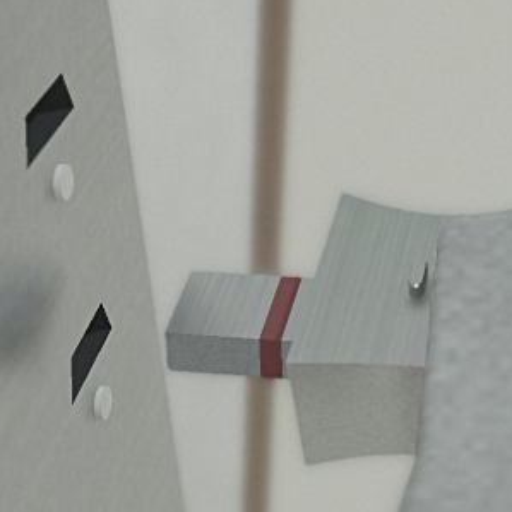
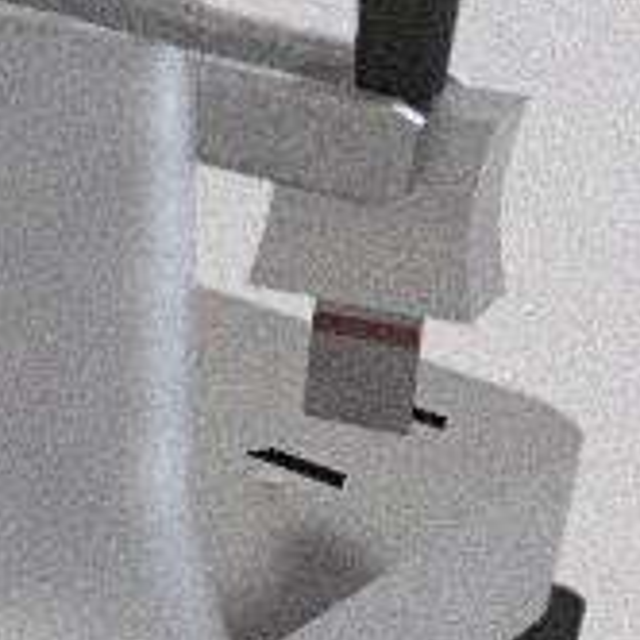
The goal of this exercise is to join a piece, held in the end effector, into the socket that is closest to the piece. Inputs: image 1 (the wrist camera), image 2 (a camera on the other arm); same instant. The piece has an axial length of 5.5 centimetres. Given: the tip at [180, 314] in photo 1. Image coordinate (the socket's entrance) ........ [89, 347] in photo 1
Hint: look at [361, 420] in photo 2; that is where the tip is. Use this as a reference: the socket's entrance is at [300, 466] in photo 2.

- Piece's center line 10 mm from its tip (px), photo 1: [339, 324]
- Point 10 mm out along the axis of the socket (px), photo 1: [255, 350]
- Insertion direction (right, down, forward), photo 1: [-1.00, -0.01, 0.08]
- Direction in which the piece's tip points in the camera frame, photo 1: [-0.99, -0.04, 0.15]
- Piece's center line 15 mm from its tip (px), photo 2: [386, 198]
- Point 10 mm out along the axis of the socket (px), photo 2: [326, 325]
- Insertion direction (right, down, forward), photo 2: [-0.12, 0.92, 0.37]
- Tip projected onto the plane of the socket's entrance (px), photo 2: [348, 484]
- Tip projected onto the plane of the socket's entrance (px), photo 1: [109, 312]
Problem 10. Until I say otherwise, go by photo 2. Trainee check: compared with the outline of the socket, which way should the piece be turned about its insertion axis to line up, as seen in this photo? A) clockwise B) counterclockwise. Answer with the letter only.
A
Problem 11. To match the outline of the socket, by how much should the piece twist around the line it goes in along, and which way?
Clockwise, 10°.
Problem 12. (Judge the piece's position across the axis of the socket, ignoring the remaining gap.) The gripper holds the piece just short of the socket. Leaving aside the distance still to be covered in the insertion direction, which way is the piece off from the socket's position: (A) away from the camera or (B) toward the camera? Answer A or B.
B
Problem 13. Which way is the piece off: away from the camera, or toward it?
toward
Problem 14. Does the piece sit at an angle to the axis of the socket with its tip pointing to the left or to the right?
Right
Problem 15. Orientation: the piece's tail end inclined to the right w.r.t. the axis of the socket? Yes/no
No
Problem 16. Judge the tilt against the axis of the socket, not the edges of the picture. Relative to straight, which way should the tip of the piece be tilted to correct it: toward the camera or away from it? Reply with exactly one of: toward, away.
away
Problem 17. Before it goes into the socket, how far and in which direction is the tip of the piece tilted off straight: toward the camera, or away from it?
2° toward the camera
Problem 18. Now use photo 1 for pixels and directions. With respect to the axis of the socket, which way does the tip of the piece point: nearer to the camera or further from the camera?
Further
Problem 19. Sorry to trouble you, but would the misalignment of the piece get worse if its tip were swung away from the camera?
Yes
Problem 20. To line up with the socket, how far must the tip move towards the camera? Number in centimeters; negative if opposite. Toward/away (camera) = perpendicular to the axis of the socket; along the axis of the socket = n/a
0.31
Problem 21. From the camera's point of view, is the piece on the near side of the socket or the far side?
The far side.
